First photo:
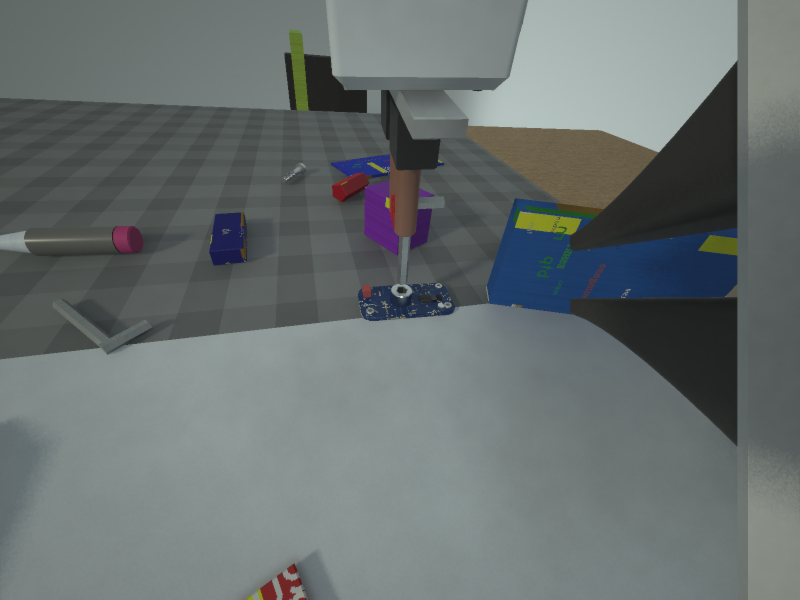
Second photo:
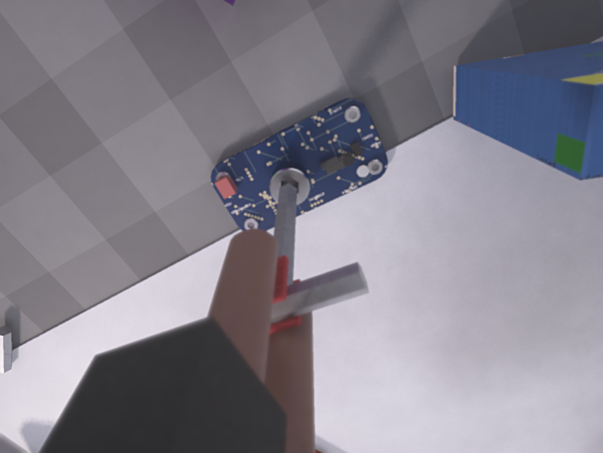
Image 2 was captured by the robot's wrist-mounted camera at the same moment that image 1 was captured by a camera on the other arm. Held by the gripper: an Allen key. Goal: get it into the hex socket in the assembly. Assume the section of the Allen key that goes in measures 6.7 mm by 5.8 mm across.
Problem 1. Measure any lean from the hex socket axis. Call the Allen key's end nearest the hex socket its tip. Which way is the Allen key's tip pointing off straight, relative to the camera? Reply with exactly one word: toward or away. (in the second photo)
toward
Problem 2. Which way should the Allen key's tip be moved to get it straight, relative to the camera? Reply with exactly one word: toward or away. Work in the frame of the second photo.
away
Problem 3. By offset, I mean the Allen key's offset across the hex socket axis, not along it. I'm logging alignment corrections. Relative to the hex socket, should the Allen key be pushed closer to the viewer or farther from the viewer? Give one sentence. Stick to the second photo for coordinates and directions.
It should be pushed farther from the viewer.
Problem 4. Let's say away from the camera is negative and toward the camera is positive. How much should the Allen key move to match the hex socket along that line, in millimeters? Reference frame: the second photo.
-1 mm
